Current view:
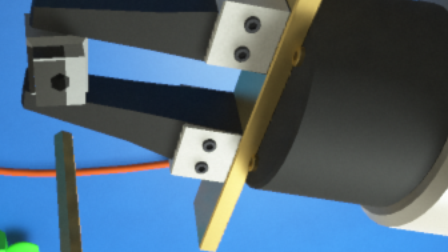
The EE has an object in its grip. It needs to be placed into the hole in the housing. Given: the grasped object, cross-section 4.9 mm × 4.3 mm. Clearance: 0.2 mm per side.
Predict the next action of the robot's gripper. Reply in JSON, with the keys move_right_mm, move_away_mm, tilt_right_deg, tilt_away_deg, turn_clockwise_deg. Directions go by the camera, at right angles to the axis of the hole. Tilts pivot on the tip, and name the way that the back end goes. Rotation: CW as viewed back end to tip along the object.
{"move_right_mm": 0.8, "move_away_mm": -0.4, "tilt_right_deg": 2, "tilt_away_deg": -4, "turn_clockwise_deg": 6}
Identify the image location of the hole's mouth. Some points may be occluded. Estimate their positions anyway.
(60, 82)
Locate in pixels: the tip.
(63, 137)
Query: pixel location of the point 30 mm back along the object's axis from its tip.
(70, 230)
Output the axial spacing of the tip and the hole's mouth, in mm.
23.8 mm
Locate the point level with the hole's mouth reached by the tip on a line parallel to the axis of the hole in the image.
(57, 84)
